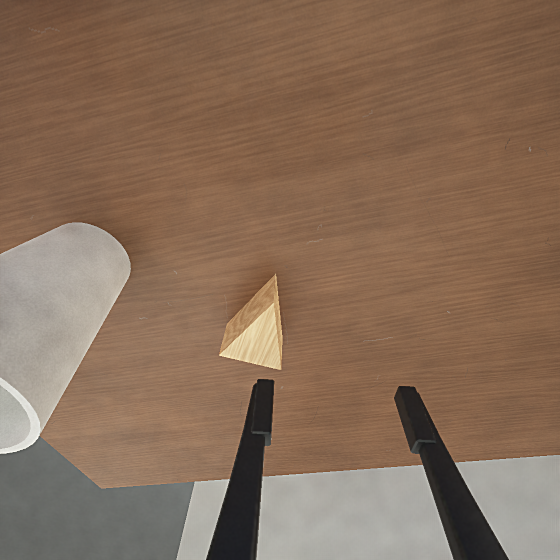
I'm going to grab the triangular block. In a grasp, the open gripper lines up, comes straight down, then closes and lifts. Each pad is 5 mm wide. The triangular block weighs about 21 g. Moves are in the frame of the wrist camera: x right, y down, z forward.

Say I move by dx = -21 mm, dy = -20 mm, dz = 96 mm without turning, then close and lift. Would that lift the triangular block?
No

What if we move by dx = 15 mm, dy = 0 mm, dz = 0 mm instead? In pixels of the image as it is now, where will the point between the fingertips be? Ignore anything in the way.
(373, 388)

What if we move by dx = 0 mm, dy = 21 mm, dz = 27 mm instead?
(325, 413)
